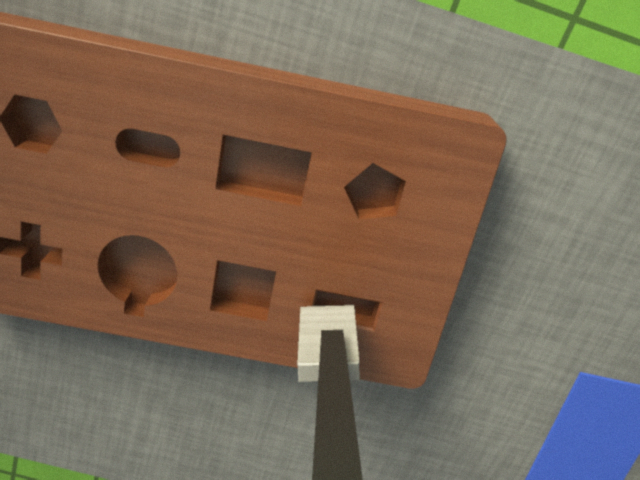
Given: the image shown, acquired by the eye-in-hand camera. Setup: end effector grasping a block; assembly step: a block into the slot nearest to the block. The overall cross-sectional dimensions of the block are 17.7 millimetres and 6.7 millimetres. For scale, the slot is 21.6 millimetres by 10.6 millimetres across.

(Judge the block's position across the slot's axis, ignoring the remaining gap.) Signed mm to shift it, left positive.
-6 mm

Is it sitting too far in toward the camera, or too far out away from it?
Too far in toward the camera

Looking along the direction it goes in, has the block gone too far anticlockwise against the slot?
Yes

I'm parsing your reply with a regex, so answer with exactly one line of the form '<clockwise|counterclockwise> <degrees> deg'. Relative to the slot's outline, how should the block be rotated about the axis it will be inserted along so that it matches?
clockwise 13 deg
